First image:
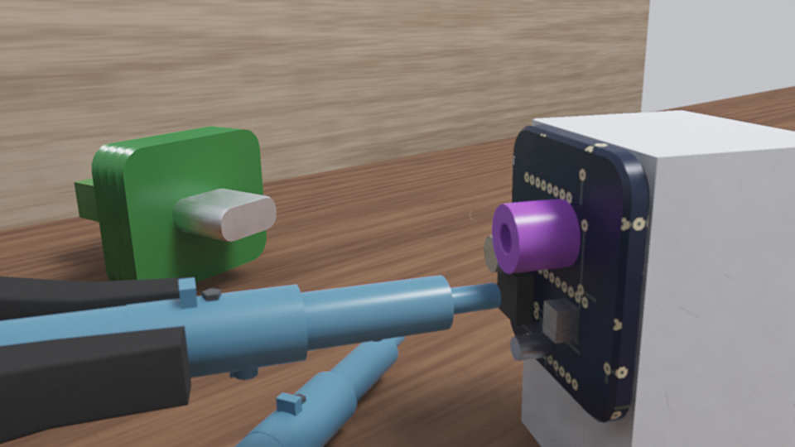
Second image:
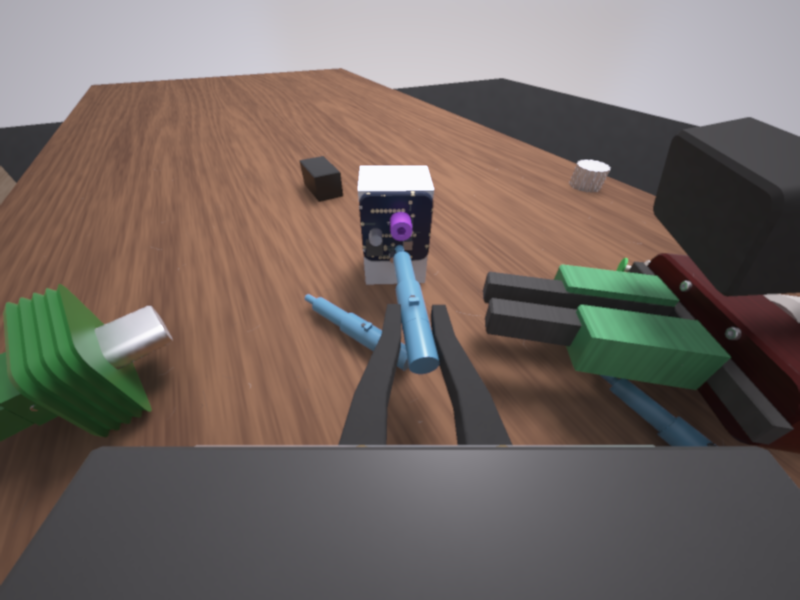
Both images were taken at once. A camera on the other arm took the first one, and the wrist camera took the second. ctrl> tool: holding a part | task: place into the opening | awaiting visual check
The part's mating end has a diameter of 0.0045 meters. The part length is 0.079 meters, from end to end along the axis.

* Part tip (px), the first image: [495, 295]
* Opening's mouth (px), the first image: [505, 238]
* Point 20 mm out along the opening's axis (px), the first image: [389, 250]
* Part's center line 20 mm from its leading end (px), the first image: [385, 310]
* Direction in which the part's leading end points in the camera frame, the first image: [0.95, -0.10, 0.30]
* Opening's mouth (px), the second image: [401, 231]
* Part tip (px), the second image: [399, 248]
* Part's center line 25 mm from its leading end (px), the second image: [405, 276]
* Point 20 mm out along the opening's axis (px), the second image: [403, 253]
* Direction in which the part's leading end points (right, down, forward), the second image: [-0.12, -0.69, 0.71]
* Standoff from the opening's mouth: 1.1 mm
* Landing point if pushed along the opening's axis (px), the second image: [399, 247]
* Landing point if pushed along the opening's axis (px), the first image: [501, 294]
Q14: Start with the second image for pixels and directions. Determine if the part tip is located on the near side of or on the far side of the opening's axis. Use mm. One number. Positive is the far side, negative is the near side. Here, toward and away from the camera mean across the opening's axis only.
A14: 10.4
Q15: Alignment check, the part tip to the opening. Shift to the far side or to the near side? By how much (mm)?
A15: 10.4 mm to the near side
